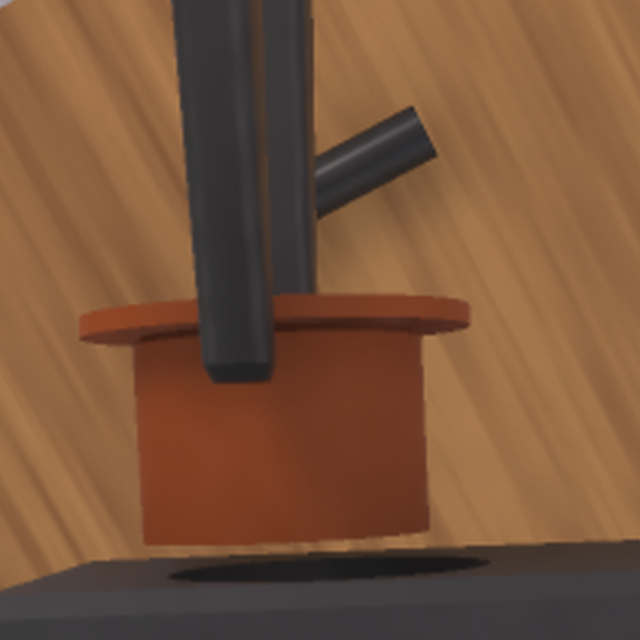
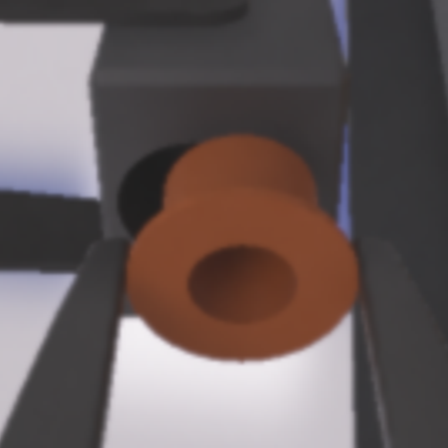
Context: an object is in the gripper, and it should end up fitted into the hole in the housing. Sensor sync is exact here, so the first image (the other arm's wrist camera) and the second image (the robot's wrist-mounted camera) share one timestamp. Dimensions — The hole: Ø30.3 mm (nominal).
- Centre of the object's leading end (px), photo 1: (287, 536)
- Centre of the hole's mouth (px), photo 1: (330, 568)
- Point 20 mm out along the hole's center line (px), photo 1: (320, 353)
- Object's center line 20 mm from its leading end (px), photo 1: (277, 332)
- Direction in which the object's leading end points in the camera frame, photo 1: [0.04, 1.00, 0.07]
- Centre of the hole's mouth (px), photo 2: (195, 205)
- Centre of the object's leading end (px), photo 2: (240, 196)
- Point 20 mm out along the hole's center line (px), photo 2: (190, 285)
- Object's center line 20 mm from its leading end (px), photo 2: (242, 277)
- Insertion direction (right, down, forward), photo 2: [0.00, -0.49, 0.87]
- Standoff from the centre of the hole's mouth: 2.7 mm
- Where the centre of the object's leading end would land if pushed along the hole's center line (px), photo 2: (240, 186)
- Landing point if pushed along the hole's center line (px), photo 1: (288, 563)
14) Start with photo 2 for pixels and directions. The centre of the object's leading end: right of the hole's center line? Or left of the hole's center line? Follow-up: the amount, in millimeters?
Right, 8.5 mm
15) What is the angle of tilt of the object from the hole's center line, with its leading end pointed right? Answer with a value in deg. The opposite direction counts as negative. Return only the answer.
-0.2
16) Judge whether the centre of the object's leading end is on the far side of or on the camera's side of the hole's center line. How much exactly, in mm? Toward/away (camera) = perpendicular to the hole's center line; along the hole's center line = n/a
Camera's side, 5.0 mm
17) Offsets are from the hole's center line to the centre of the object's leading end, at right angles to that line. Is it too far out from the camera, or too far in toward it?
Too far in toward the camera, 5.0 mm.
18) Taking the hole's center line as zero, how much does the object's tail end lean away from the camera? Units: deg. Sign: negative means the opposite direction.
-0.2
